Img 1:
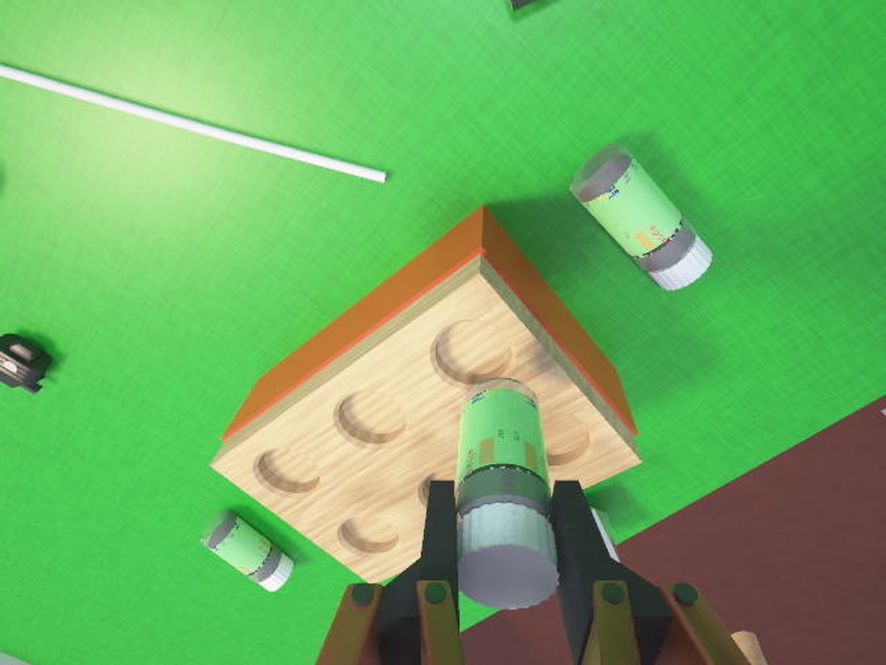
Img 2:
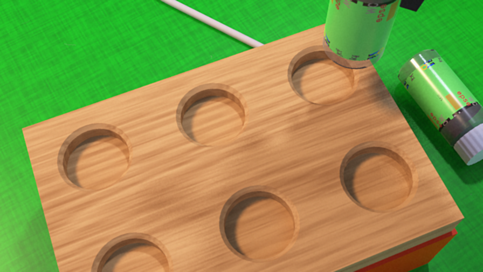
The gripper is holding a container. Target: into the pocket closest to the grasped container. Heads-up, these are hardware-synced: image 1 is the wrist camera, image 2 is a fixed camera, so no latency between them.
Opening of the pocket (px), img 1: [473, 356]
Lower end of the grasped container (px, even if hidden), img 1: [500, 405]
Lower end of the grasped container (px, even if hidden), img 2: [352, 46]
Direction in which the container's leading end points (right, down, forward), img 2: [0.01, 0.47, 0.88]
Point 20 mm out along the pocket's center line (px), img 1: [471, 387]
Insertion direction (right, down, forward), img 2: [0.03, 0.45, 0.89]
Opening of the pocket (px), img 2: [323, 74]
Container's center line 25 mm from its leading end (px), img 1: [501, 455]
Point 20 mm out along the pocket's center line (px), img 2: [327, 50]
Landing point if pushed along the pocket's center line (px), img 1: [499, 359]
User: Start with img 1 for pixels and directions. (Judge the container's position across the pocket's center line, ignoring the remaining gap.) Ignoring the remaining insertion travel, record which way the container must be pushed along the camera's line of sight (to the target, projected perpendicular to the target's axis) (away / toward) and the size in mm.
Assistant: Toward, 0.9 mm
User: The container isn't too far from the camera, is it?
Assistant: Yes, it is.
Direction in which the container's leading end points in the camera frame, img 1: [0.08, -0.51, 0.86]
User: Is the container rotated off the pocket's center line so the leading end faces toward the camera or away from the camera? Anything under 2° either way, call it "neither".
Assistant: neither
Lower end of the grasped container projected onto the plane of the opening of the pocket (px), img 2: [344, 81]
